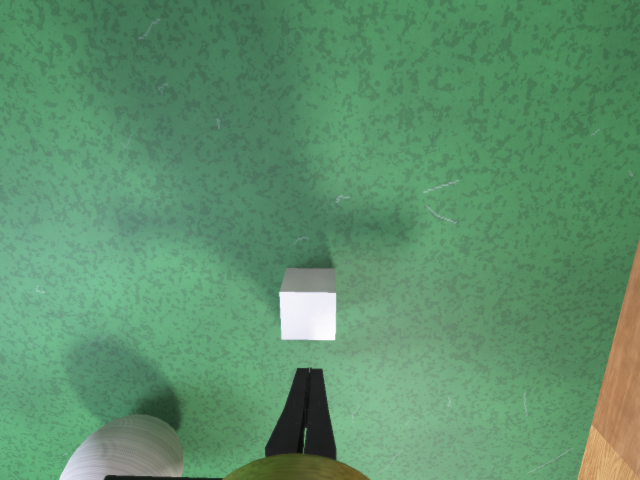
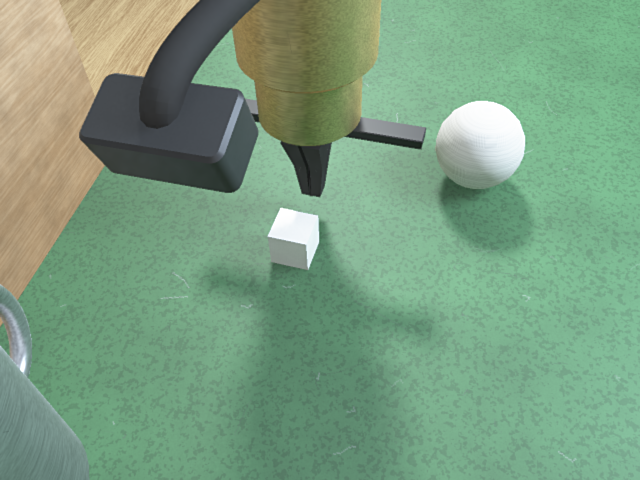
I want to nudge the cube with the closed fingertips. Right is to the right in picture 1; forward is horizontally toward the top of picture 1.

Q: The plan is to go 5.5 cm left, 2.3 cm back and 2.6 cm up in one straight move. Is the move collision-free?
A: Yes.
